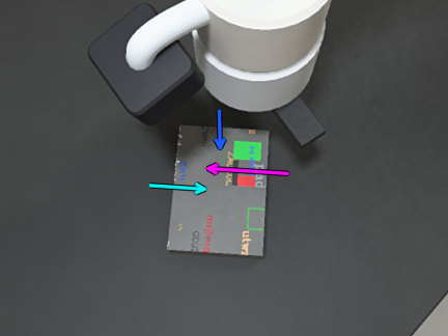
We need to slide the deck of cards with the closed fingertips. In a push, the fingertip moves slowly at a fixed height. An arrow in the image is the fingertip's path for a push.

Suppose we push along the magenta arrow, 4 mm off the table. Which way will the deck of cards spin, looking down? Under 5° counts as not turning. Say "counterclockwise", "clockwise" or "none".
counterclockwise
